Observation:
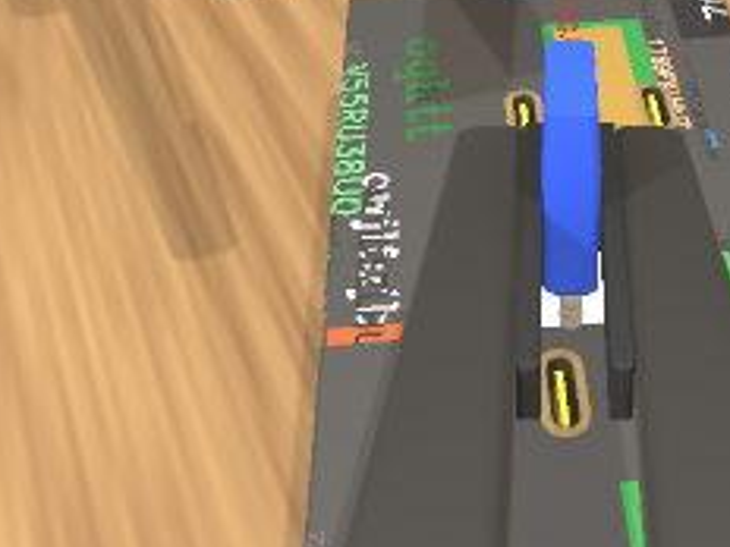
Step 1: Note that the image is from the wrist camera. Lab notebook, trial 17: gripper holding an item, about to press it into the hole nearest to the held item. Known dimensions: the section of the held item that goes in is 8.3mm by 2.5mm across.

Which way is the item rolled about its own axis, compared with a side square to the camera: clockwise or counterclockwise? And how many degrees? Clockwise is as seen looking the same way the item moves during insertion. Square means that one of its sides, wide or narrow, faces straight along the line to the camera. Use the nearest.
Counterclockwise, 1°
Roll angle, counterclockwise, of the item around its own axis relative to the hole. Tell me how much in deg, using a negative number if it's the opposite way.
-6
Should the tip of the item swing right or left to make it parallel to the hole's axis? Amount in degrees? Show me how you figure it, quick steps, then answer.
Tip at [570, 296]
20 mm back along its center line: [570, 146]
If it were straight, that would be at [573, 145]
The difference has a component of 2.9 px left
At about 10.9 px/mm, that's 2.9 / 10.9 = 0.3 mm
Its rear end leans asin(0.3 / 20) = 1° that way, so its tip points right
So: Left, 1°
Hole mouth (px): [562, 391]
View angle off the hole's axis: 37°
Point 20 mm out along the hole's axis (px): [565, 258]
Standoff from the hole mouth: 14.3 mm
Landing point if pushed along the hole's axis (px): [568, 389]
